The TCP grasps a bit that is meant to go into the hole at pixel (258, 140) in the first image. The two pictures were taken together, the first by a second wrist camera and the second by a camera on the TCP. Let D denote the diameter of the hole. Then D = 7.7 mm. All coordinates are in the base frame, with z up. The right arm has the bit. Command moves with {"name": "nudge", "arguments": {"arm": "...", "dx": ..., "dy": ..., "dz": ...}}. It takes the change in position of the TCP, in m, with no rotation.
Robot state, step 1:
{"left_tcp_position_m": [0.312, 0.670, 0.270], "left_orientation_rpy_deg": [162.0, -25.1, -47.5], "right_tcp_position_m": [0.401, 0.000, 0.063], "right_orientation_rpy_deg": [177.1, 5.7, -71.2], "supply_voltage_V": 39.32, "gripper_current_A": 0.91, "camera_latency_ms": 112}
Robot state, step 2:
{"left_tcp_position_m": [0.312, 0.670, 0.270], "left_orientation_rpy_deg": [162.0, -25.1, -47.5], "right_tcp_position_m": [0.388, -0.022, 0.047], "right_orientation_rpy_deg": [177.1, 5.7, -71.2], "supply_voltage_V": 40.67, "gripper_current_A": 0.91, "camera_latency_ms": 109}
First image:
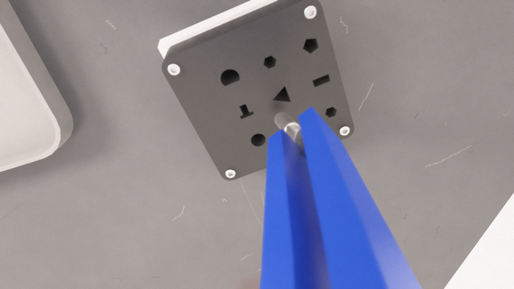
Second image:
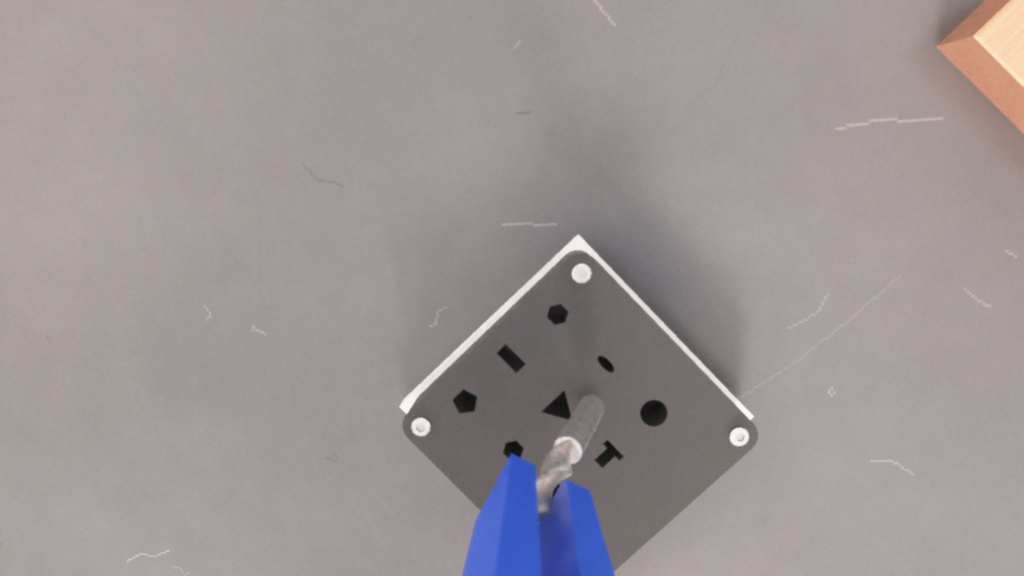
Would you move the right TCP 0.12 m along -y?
{"name": "nudge", "arguments": {"arm": "right", "dx": 0.000, "dy": -0.120, "dz": 0.000}}
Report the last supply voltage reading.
40.67 V
